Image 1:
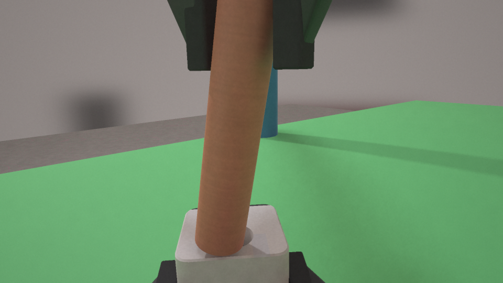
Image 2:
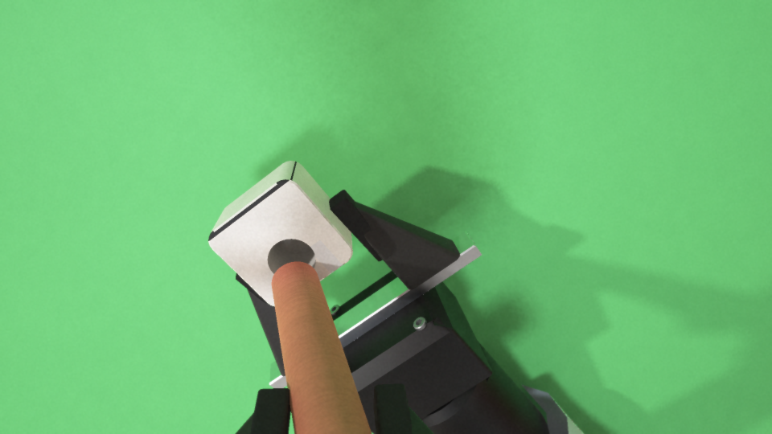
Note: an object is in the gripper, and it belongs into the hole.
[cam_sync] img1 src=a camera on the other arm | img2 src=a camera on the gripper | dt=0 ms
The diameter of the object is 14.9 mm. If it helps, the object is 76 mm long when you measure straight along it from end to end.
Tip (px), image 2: (295, 282)
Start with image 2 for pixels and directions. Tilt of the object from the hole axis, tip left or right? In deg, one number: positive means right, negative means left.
-11
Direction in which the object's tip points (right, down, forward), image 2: [-0.29, -0.37, 0.88]
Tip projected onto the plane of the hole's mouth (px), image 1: (219, 246)
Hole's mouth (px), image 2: (291, 260)
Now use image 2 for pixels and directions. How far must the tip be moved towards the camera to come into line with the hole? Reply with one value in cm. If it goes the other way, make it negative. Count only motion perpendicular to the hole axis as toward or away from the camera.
0.63
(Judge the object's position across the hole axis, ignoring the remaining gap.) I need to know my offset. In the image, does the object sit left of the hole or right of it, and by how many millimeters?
Right of it, 2.1 mm
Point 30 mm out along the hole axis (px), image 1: (226, 146)
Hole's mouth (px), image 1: (230, 235)
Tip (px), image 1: (219, 239)
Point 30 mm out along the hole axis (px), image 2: (282, 314)
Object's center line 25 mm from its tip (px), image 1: (229, 164)
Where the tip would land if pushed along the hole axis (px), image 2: (295, 278)
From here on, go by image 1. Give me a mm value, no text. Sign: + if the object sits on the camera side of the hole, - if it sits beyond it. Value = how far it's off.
5.7
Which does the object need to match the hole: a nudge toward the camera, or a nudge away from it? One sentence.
It needs a nudge away from the camera.
